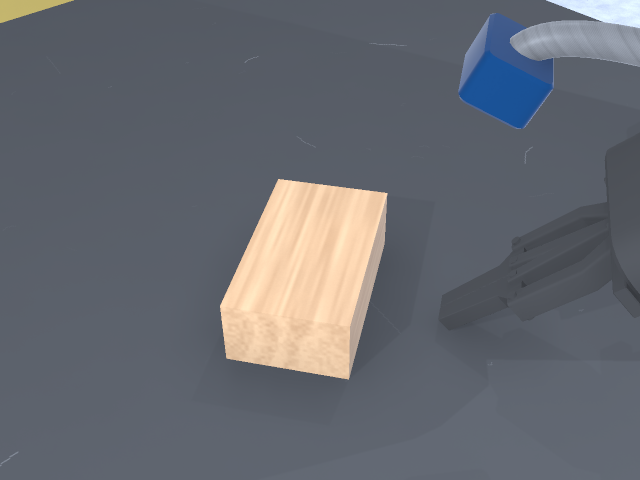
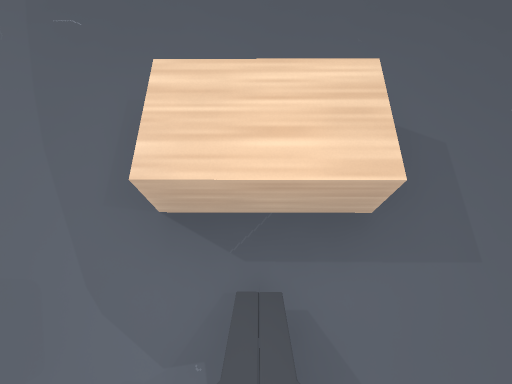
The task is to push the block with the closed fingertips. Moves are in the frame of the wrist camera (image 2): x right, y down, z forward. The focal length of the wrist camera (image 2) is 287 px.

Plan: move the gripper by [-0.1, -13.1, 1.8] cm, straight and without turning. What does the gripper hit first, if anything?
The block

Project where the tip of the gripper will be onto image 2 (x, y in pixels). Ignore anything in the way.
[255, 11]

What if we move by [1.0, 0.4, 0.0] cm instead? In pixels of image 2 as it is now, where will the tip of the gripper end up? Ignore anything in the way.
[283, 309]

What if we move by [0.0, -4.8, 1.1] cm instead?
[258, 184]

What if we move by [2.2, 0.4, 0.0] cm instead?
[313, 311]
